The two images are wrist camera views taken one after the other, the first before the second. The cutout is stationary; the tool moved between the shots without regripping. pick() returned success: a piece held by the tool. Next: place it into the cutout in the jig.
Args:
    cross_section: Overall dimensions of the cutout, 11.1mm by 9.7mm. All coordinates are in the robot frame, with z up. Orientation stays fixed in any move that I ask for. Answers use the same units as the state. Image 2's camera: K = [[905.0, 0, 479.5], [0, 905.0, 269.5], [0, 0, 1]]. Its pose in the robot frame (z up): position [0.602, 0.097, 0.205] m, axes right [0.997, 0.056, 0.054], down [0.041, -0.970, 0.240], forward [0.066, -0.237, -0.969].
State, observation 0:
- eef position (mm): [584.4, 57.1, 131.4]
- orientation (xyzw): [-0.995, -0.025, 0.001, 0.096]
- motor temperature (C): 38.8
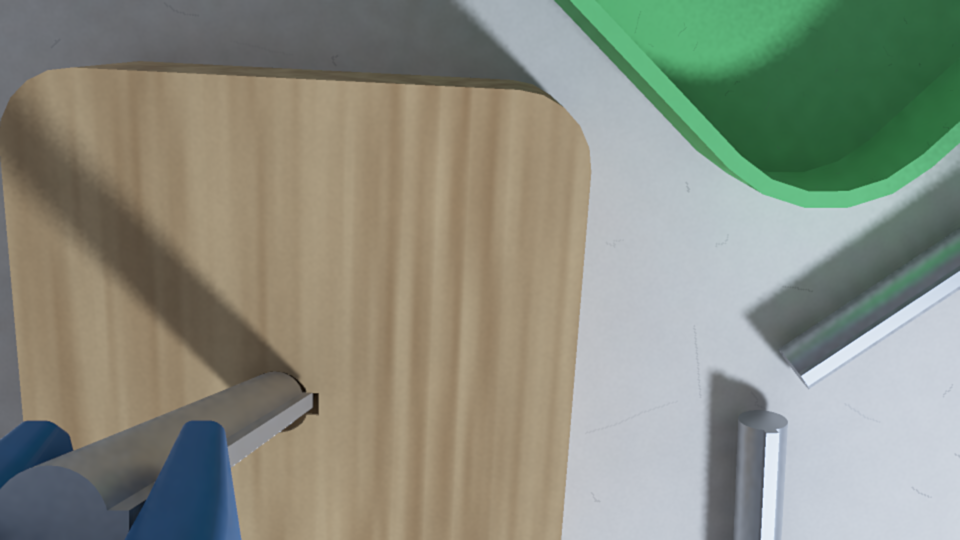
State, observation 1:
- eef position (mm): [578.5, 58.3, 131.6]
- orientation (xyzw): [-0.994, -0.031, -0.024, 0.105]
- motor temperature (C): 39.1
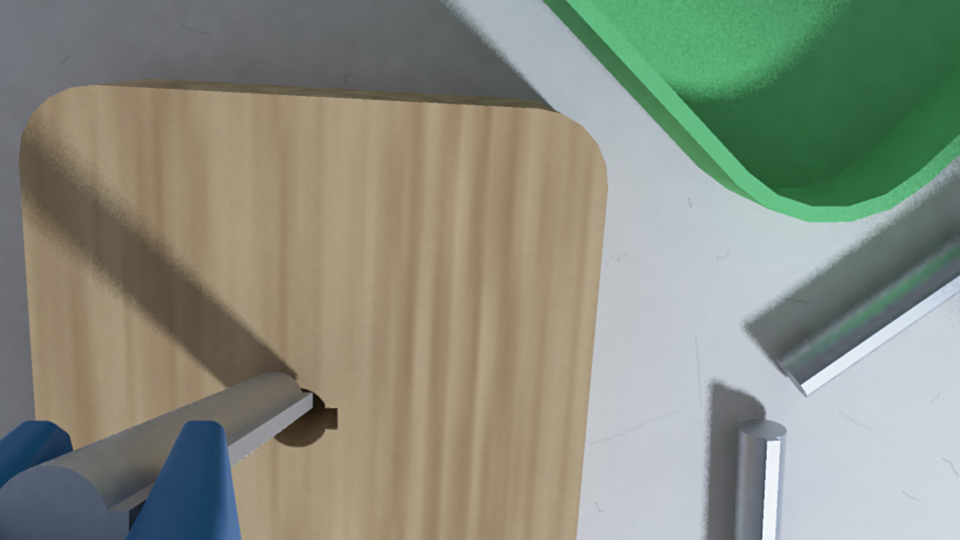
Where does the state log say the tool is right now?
[578.5, 58.3, 131.6]
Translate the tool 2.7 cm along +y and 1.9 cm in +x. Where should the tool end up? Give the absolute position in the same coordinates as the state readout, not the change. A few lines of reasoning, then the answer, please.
Now at [578.5, 58.3, 131.6]
Move by [19.0, 27.0, 0.0]
x: 578.5 + 19.0 = 597.5
y: 58.3 + 27.0 = 85.3
z: 131.6 + 0.0 = 131.6
Final answer: [597.5, 85.3, 131.6]
